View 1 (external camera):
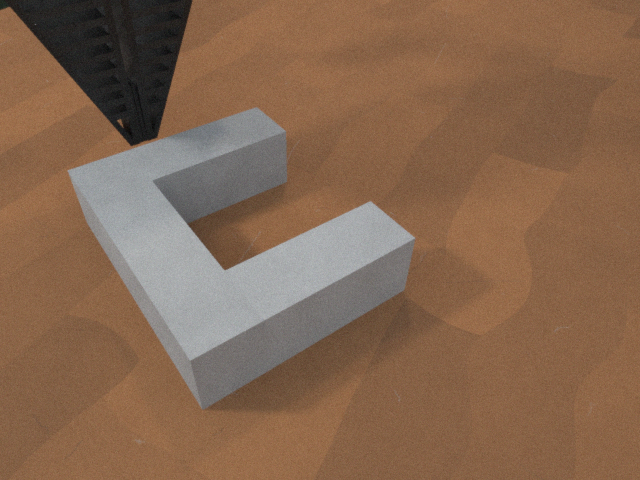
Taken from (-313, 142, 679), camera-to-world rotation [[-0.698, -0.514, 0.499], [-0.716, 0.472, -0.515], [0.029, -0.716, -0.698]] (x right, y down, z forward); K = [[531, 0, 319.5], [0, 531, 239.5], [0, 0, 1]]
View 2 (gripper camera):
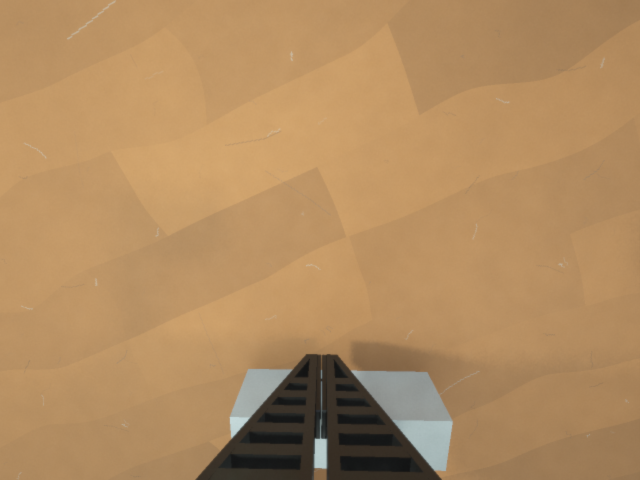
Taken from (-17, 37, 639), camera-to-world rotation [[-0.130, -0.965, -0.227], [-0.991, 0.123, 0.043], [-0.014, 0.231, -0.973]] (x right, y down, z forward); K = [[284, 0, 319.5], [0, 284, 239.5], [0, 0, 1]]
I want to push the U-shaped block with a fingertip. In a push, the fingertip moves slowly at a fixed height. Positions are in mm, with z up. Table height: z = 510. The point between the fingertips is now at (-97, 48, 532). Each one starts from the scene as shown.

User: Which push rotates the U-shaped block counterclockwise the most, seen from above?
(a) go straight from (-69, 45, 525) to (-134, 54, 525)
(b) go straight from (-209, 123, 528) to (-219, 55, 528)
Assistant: (b)

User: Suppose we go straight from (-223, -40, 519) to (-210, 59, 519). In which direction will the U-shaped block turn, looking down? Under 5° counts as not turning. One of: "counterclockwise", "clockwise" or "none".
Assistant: clockwise

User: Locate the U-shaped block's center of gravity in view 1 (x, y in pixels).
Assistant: (217, 237)
